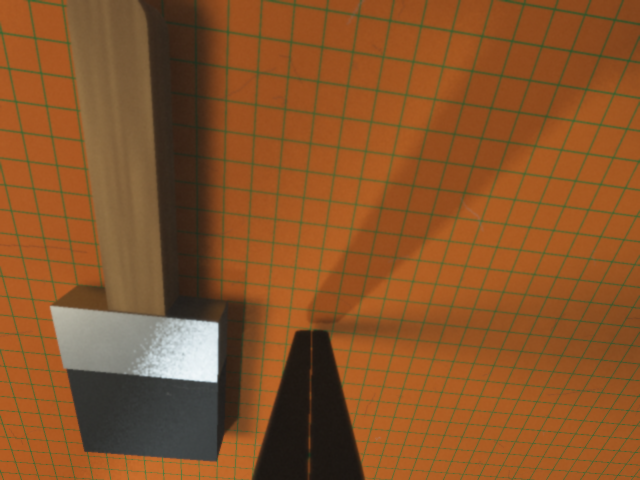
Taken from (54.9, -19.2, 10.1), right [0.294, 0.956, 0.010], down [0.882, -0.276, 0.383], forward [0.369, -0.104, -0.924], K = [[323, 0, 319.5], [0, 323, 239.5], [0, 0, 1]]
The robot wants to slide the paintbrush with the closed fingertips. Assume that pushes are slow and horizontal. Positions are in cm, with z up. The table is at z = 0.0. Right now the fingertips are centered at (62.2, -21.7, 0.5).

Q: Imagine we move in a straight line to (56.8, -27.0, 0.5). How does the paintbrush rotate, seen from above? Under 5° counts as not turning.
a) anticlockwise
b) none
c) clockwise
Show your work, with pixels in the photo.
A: The push goes from (311, 336) to (104, 247).
In the photo, it goes mostly left.
The center of mass is at (147, 321).
The push's line passes above the center of mass.
Pushing left, above the center of mass, turns it counterclockwise.
Answer: a
